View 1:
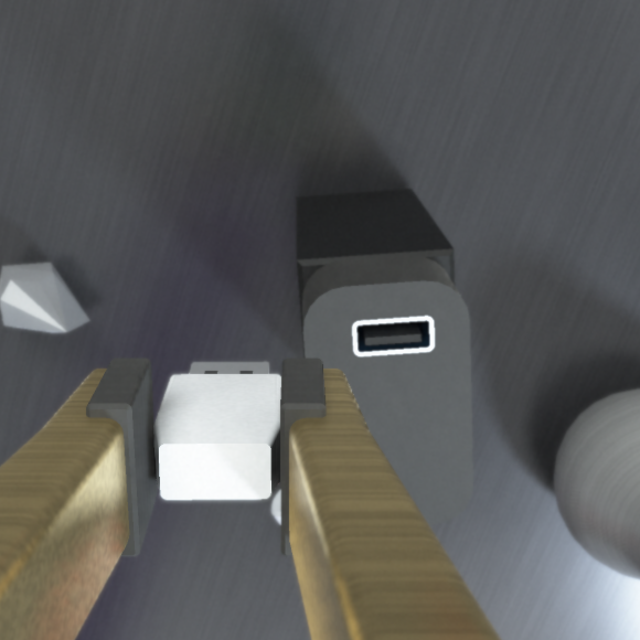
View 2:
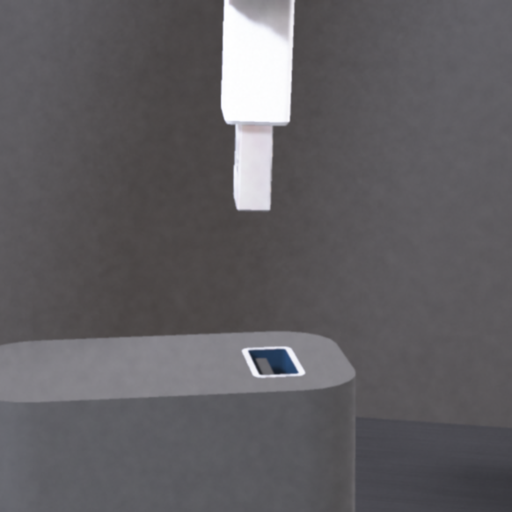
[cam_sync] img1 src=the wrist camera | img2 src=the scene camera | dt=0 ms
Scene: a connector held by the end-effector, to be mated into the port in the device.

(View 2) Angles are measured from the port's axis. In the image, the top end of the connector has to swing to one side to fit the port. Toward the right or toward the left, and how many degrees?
Toward the left, 2°

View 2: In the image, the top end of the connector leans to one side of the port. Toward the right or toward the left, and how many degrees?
Toward the right, 2°

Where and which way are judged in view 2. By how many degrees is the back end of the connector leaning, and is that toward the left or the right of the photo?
2°, toward the right.

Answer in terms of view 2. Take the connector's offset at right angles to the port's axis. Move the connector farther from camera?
No

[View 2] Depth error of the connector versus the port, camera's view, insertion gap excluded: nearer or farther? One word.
farther

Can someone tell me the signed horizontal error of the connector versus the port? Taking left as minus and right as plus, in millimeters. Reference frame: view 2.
-2.7 mm

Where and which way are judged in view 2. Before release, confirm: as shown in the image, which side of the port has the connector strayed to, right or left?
Left
